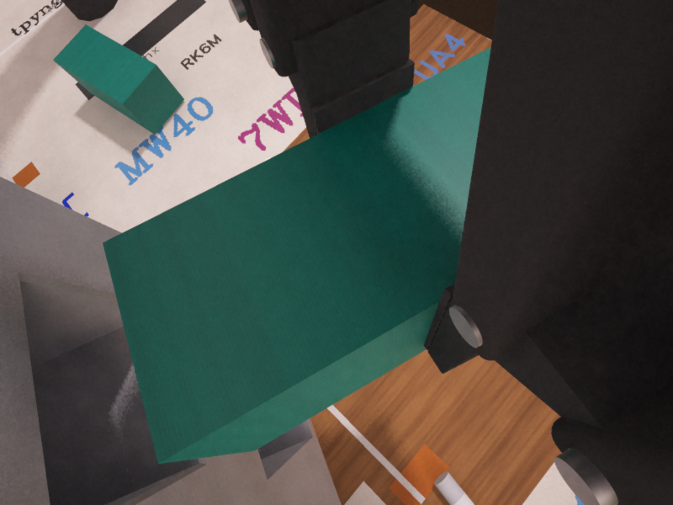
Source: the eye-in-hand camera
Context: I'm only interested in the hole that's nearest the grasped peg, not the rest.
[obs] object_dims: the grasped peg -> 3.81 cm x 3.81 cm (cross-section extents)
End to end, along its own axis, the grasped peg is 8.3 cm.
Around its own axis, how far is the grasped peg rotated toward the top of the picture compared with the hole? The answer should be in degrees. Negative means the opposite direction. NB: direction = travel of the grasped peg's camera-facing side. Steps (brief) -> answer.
Across its tip, its midline runs from (162, 282) to (218, 455)
Matched to the hole, that would run from (155, 278) to (224, 453)
So it's rolled about 8° toward the top of the picture
Answer: 8
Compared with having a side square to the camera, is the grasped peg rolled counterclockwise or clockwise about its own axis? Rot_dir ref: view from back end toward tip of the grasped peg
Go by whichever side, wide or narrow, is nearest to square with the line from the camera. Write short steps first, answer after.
Across its tip, its midline runs from (162, 282) to (218, 455)
Square to the camera, that would run from (143, 274) to (232, 445)
So it's rolled about 23° clockwise
Answer: Clockwise
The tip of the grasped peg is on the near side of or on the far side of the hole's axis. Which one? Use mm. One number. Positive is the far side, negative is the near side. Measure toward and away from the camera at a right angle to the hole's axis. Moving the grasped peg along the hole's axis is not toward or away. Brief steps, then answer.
Tip at (187, 359), hole at (129, 385)
Gap along the axis ≈ 12.9 mm
Pushed straight in, it lands at (129, 385)
Its miss has a component of 0.1 px to the near side
Scale that way ≈ 3.4 px/mm
Offset = 0.1 / 3.4 = 0.0 mm
Answer: 0.0
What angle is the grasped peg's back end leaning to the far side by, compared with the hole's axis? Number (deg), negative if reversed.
7
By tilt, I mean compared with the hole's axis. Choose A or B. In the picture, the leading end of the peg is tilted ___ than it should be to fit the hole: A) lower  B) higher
A
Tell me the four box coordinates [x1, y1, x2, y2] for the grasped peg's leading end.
[102, 242, 254, 463]
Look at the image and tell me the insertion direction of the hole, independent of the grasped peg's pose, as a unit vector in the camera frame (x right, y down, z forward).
[-0.91, 0.41, 0.03]
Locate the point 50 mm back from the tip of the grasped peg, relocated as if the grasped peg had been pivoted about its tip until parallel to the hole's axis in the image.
(418, 255)
